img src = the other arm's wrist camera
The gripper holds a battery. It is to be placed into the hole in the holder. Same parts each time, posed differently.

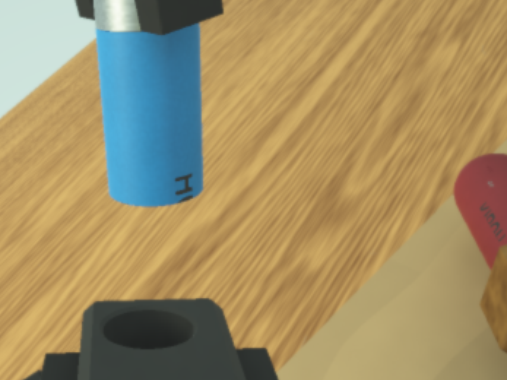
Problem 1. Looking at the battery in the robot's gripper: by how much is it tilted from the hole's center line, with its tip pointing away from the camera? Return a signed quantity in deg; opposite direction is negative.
4

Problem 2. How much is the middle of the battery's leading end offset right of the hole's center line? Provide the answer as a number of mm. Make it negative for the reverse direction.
2

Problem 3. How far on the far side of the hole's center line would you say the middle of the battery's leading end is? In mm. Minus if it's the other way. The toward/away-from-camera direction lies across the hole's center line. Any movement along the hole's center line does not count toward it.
1

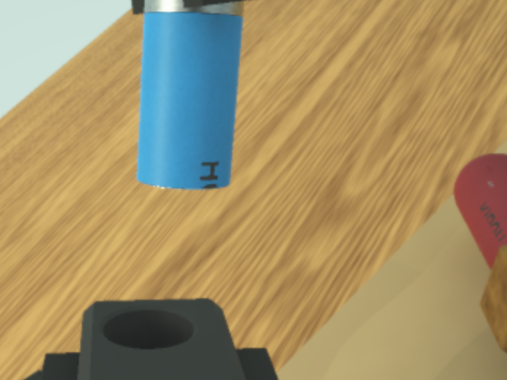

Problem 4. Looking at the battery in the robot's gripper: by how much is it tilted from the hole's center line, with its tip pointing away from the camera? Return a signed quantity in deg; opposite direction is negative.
-6

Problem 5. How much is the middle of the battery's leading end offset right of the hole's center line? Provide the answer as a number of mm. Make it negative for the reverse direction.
7

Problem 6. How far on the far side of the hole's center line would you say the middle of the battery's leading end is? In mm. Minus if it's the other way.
3

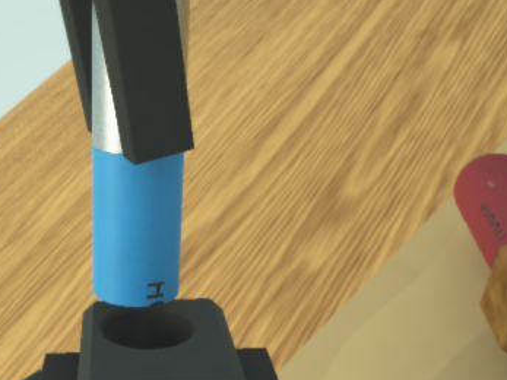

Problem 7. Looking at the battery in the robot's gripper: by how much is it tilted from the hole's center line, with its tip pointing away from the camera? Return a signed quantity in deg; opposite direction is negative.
-2

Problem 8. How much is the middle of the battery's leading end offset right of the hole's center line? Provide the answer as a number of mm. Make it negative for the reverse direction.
-3

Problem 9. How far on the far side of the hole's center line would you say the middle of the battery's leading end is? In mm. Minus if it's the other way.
6

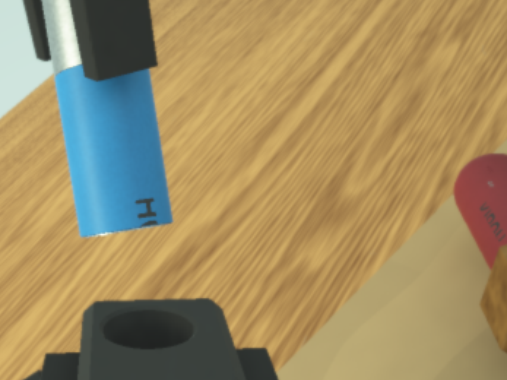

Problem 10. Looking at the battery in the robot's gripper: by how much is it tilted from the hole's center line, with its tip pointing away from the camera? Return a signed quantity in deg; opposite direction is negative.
-19

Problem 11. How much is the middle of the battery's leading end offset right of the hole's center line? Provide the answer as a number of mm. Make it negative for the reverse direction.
-4

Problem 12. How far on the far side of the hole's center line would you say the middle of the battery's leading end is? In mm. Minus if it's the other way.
-2

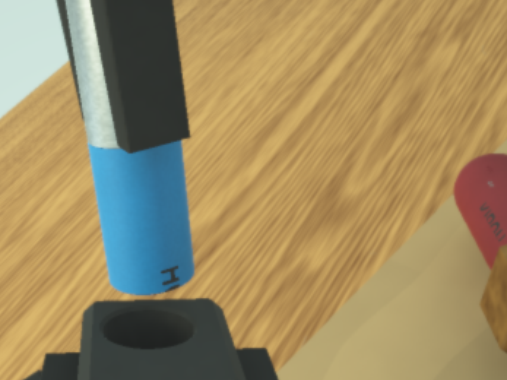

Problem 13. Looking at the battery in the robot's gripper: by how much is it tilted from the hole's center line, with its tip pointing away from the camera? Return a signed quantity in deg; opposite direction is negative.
4

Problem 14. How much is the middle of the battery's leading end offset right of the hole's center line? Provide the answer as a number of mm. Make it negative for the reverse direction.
1

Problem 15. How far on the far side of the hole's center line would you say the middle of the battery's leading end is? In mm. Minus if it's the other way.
8

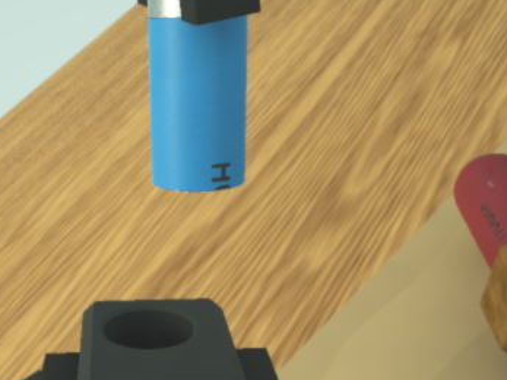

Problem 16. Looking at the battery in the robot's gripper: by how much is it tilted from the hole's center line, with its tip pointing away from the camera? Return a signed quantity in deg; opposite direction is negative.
-3

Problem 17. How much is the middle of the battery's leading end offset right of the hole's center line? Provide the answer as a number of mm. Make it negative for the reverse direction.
10

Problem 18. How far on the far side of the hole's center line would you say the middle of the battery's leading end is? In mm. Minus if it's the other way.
4

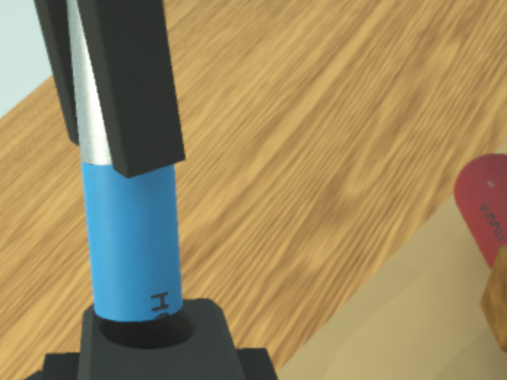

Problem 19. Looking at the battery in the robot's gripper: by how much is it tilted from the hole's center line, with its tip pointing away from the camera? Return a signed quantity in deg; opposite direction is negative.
-6

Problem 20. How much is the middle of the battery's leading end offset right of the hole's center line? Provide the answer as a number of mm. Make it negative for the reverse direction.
-2

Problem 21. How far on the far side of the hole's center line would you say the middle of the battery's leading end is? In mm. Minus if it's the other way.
1

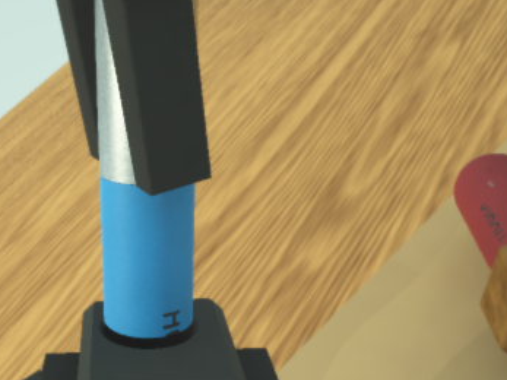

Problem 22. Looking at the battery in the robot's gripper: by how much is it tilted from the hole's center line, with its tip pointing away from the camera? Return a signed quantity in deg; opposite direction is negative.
0

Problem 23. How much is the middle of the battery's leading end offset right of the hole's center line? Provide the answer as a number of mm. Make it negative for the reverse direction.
0

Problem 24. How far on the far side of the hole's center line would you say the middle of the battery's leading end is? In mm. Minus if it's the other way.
0
